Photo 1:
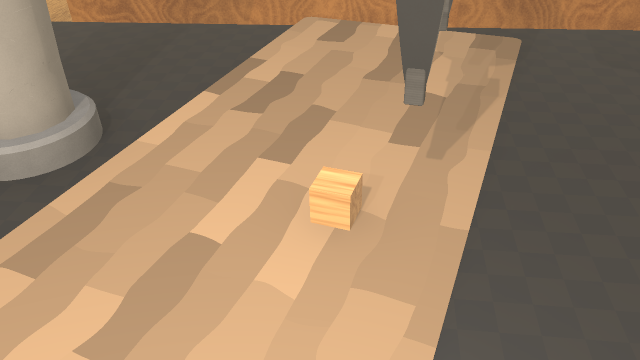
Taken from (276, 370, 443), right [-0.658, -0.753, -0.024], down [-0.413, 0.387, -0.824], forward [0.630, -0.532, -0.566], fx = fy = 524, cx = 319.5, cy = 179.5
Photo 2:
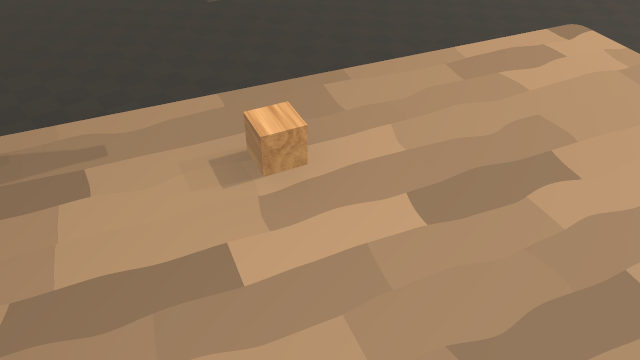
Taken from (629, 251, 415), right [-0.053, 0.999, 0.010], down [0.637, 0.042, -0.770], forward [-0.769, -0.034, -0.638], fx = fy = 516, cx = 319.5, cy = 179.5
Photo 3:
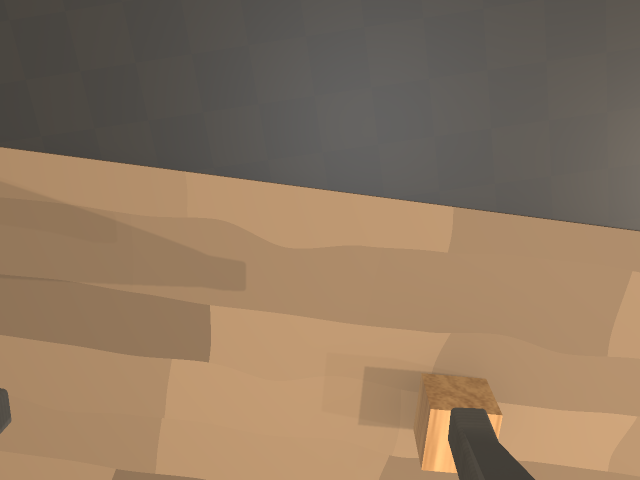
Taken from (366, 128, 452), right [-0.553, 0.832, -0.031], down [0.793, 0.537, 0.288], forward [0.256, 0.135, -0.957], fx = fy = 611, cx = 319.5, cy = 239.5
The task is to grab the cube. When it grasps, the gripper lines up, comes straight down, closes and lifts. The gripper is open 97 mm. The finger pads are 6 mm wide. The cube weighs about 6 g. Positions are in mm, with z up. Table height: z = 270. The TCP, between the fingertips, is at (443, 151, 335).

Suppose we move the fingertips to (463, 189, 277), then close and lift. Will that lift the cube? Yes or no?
No
